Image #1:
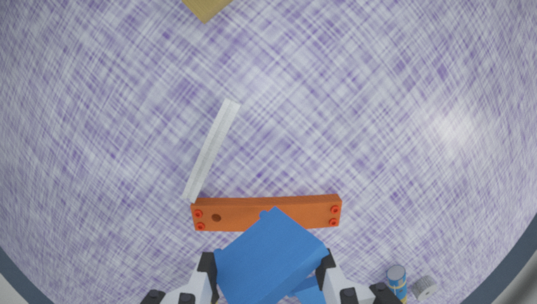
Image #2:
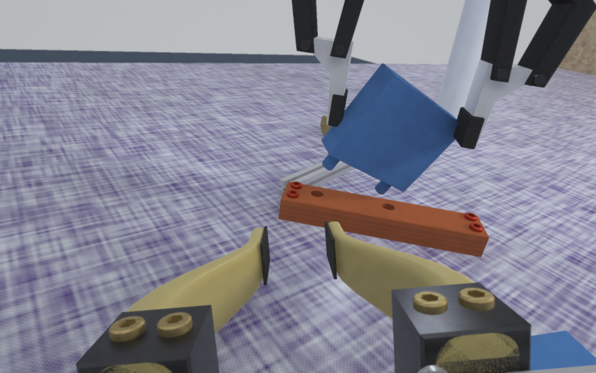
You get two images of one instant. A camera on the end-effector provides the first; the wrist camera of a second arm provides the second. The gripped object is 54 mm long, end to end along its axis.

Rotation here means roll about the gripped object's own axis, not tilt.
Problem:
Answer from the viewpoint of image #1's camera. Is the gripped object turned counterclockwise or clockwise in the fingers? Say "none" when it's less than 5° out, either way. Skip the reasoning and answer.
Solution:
Counterclockwise

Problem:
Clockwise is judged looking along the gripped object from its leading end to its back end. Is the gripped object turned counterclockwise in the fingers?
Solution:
No

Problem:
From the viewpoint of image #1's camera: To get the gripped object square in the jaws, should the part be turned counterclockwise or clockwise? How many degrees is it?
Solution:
Clockwise, 29°
